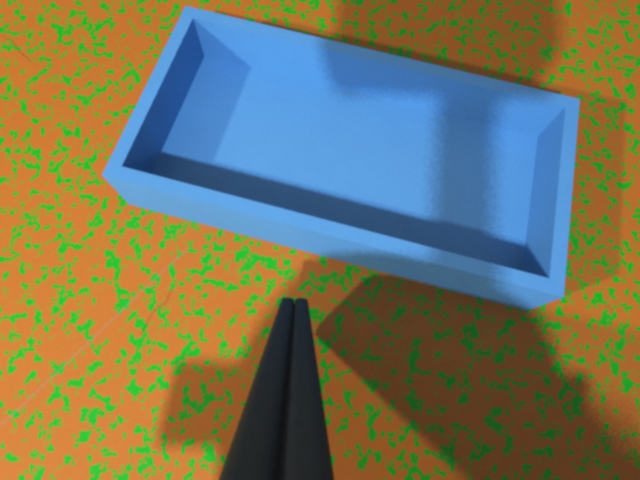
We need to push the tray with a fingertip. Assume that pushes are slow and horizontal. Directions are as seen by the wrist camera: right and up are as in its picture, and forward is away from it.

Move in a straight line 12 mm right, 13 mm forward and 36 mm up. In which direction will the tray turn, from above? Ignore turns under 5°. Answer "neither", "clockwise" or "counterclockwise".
neither

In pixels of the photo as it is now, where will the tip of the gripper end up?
(337, 187)

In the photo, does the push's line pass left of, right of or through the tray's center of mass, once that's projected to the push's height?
Through it
